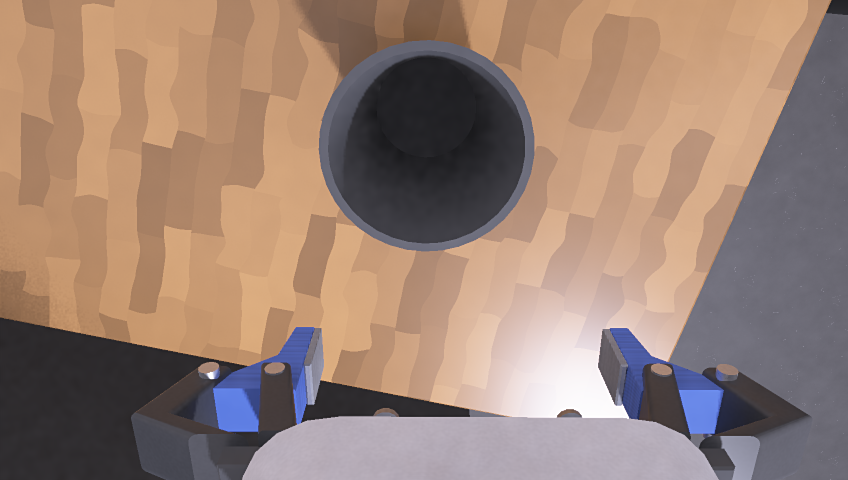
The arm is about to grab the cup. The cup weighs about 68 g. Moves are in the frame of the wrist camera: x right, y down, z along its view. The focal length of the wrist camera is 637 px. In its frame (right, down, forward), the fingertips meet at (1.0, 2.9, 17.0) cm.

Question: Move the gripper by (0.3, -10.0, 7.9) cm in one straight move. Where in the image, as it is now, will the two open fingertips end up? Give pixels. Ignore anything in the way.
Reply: (362, 57) and (551, 57)

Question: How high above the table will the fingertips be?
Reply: 6.6 cm

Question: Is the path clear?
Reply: No.
